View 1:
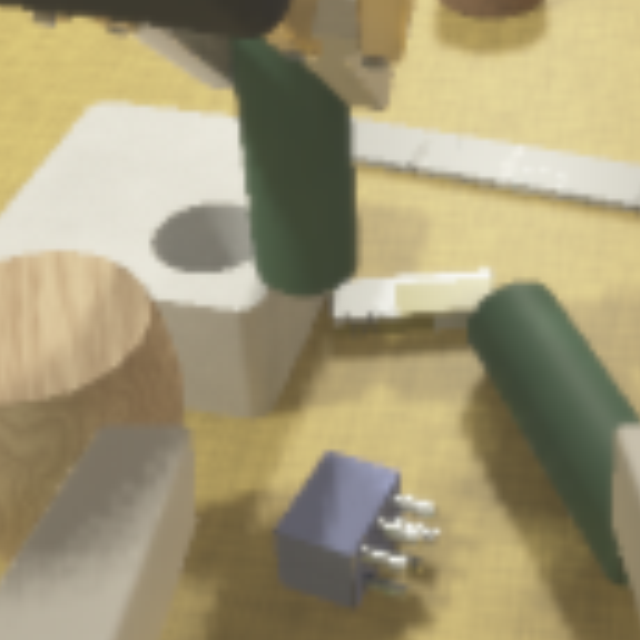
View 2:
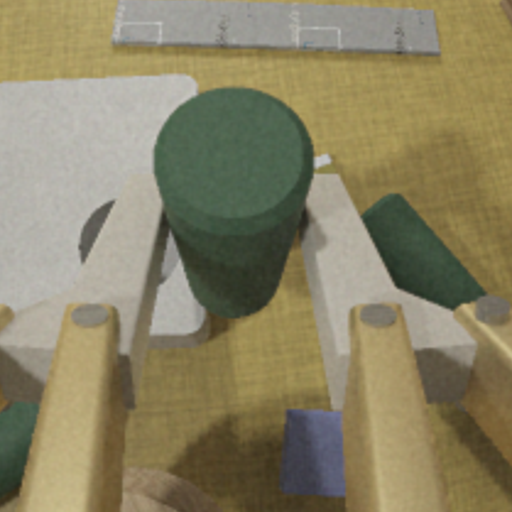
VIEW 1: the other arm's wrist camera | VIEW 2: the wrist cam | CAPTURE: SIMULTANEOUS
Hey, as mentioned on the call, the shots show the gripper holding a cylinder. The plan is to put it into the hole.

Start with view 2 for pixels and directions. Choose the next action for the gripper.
Shift the cylinder 28.8 mm left and 8.5 mm toward the top of the picture. Then guide it straight in.
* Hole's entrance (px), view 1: x=210, y=237
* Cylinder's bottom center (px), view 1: x=308, y=269
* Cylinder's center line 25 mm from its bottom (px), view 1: x=300, y=181
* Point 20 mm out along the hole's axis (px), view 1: x=201, y=169
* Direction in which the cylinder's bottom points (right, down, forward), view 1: [0.03, 0.80, 0.60]
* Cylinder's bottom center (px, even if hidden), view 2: x=233, y=274
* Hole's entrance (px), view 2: x=129, y=245
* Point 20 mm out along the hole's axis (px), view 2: x=117, y=223
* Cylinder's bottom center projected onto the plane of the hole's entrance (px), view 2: x=233, y=276
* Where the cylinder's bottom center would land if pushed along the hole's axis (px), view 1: x=308, y=277
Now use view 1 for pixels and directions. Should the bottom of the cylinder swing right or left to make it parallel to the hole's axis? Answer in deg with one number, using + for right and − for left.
0.0
